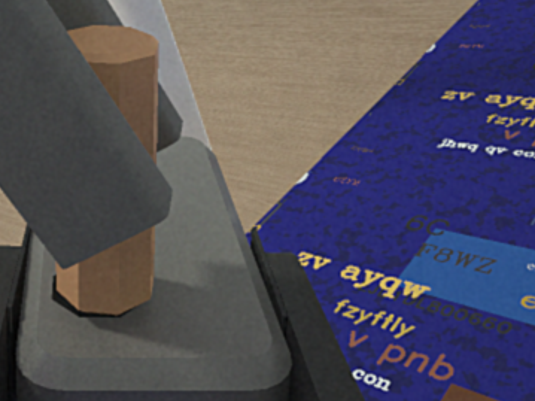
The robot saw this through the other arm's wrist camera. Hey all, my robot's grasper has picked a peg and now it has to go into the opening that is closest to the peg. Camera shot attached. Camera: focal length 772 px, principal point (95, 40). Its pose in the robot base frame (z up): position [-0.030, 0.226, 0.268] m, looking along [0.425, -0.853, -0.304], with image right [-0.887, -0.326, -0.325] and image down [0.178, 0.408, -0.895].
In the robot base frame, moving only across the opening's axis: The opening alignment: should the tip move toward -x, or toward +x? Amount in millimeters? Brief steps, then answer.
Move to the right ≈ -0.9 mm, along [-0.89, -0.31, -0.34]
Move further from the camera ≈ 1.9 mm, along [0.34, -0.94, -0.03]
x: -0.9 × -0.89 + 1.9 × 0.34 = 1.4 mm
=> +x, 1.4 mm
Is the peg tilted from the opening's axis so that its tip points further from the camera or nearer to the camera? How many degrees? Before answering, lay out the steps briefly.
If it were straight, the peg would be seen about 55° from end-on
It's seen about 54° from end-on
Its rear end leans 55 - 54 = 1° nearer to the camera, so its tip points further from the camera
=> further, 1 degree
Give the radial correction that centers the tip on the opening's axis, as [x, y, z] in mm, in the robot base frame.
[1.5, -1.5, 0.3]
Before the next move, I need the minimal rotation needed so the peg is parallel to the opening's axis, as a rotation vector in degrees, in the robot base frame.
[1, -1, 0]
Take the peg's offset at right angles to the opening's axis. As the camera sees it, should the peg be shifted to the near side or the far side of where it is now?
the far side
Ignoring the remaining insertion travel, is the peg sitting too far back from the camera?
No.
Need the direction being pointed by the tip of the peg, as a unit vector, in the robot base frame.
[0.30, 0.12, -0.95]
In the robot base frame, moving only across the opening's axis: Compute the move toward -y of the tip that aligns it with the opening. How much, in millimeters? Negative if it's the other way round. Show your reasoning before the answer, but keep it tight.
Move to the right ≈ -0.9 mm, along [-0.89, -0.31, -0.34]
Move further from the camera ≈ 1.9 mm, along [0.34, -0.94, -0.03]
y: -0.9 × -0.31 + 1.9 × -0.94 = -1.5 mm
=> +1.5
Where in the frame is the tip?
(106, 287)
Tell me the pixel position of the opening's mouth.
(98, 287)
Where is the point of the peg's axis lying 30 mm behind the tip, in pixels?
(105, 67)
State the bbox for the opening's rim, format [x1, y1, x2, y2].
[51, 261, 146, 317]
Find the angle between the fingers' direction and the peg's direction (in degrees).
33 degrees
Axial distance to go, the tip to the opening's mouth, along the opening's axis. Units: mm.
1.4 mm
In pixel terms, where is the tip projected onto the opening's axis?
(98, 278)
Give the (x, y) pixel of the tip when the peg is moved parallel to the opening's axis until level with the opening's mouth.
(105, 296)
